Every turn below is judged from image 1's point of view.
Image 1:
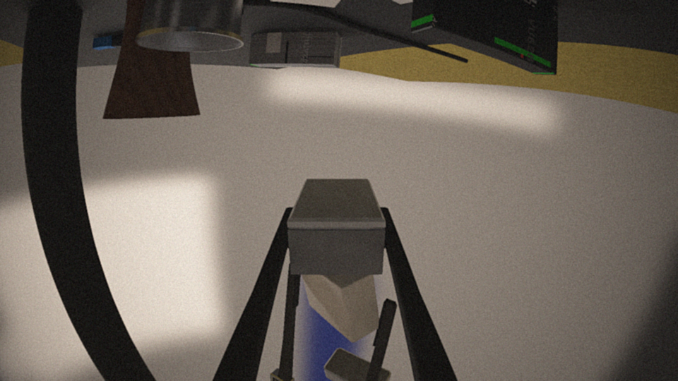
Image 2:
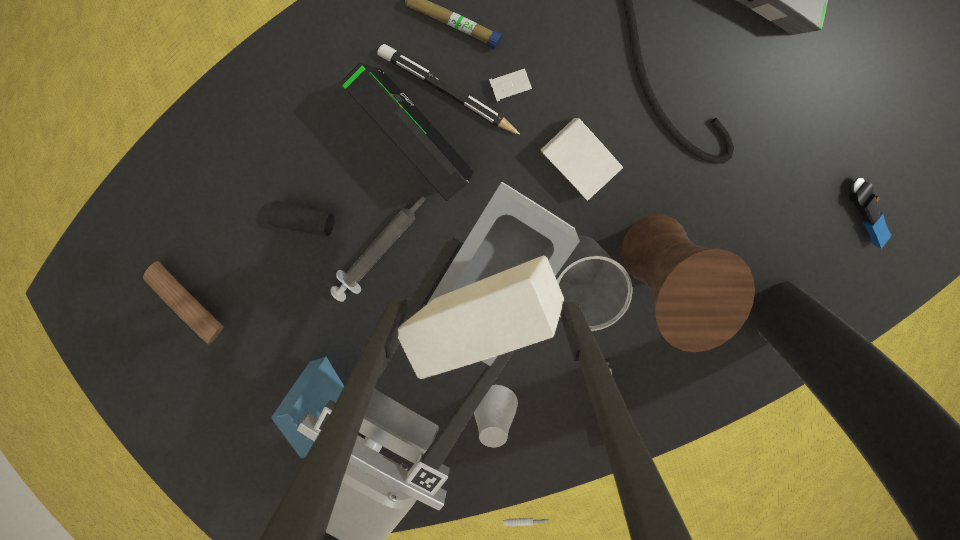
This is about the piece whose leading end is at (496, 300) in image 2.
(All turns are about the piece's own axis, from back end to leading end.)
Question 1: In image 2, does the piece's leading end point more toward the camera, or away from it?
away

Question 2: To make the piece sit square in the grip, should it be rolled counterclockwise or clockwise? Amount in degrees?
counterclockwise, 25.2°

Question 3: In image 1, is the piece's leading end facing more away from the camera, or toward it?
toward
